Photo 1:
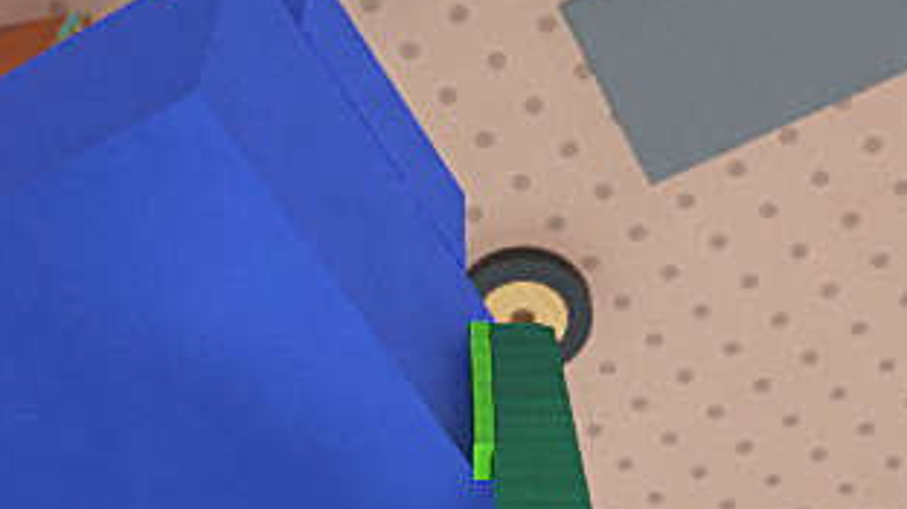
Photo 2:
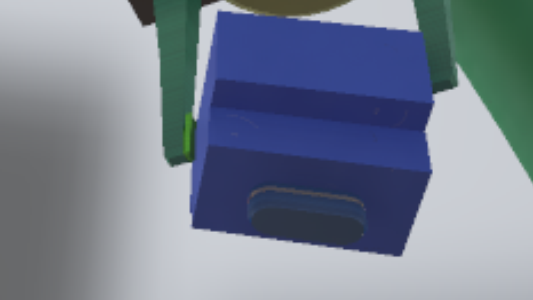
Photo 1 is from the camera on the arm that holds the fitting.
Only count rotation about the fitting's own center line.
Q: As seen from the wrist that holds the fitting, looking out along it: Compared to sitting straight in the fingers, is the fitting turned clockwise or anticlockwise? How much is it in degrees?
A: 31° anticlockwise
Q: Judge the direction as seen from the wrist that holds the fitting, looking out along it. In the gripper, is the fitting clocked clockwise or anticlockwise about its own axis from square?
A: anticlockwise
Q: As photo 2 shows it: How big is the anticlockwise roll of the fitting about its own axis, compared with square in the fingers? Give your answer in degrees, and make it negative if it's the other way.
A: -31
